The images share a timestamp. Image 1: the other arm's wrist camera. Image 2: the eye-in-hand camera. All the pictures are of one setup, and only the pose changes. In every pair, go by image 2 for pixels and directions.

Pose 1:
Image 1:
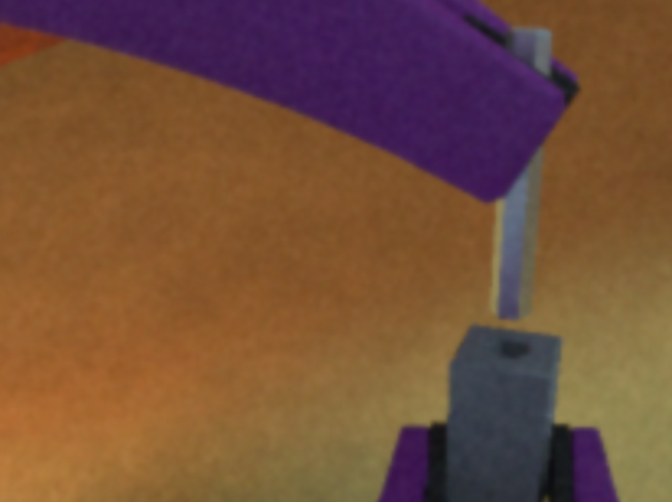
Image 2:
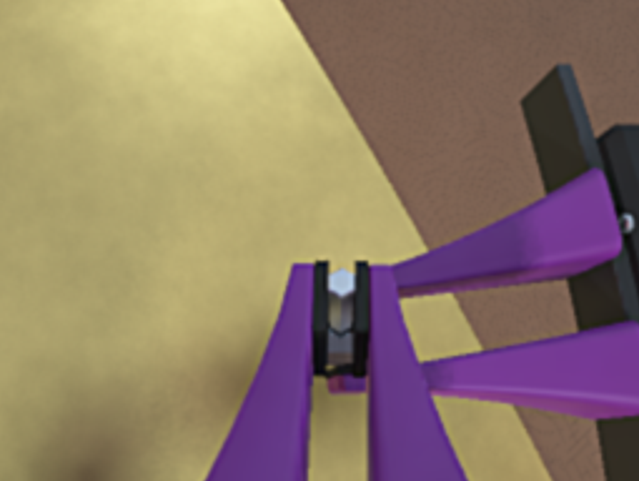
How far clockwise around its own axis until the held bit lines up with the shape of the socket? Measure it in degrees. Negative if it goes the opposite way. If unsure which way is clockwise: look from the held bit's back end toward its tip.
0
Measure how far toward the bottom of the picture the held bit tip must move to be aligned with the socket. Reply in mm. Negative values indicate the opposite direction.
0
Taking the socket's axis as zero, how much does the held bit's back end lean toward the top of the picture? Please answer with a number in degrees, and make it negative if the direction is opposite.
0

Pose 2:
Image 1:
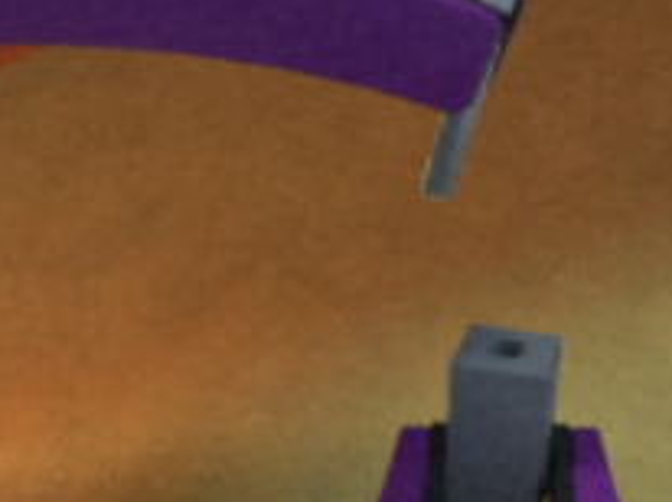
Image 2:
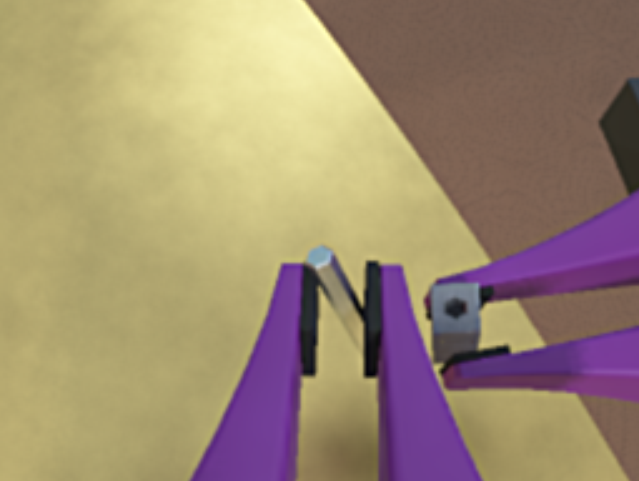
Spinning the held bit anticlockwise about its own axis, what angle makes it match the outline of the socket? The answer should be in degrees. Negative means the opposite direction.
9
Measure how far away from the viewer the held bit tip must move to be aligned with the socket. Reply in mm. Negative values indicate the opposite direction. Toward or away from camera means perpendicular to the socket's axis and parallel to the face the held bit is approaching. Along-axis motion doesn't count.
13
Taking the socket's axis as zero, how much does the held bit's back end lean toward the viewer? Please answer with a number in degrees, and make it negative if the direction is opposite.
-13

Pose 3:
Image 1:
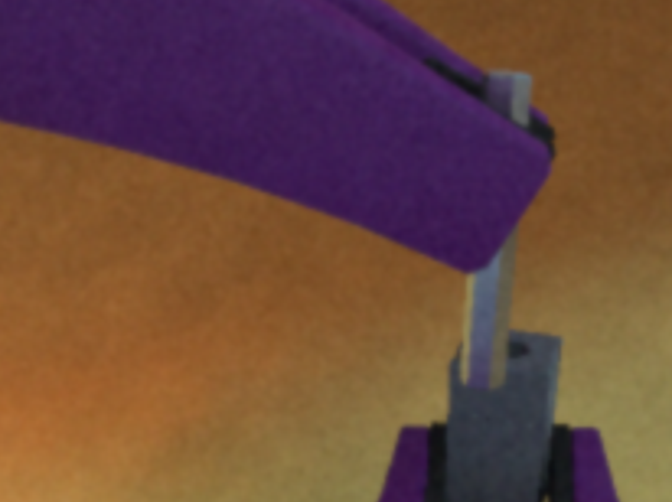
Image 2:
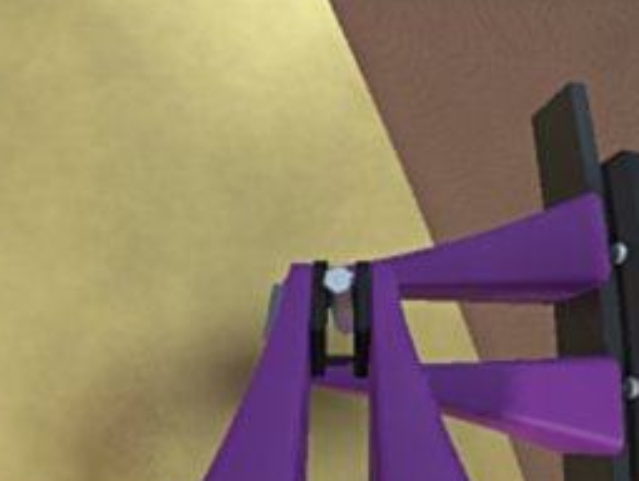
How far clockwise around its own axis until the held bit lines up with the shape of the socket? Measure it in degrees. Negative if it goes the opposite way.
-1
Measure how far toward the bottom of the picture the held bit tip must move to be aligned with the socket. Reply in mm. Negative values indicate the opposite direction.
-3
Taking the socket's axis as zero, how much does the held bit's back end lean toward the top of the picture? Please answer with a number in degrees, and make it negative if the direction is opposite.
1

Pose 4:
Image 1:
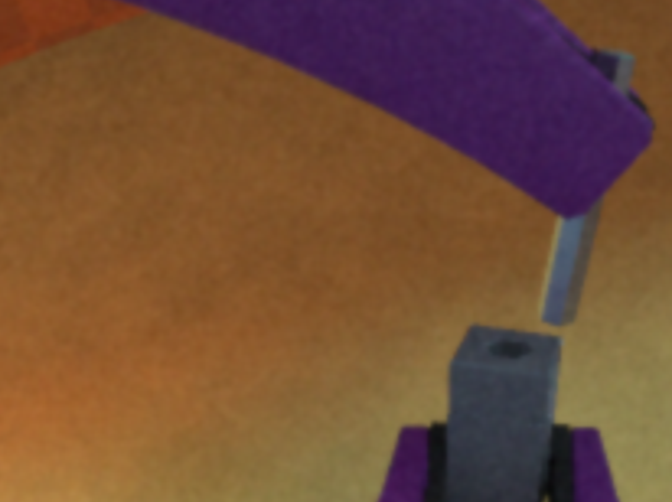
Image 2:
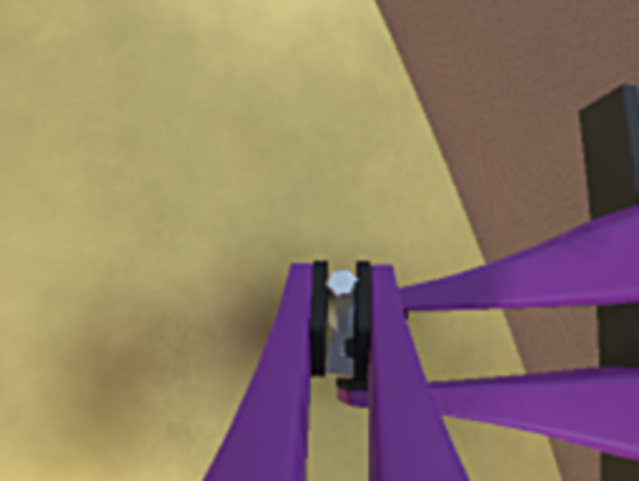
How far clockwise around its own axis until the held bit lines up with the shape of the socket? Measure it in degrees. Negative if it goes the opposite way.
-11
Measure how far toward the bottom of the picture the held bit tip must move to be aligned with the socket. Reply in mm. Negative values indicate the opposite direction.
5
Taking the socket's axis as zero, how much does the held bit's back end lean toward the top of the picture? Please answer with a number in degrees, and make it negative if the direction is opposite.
6
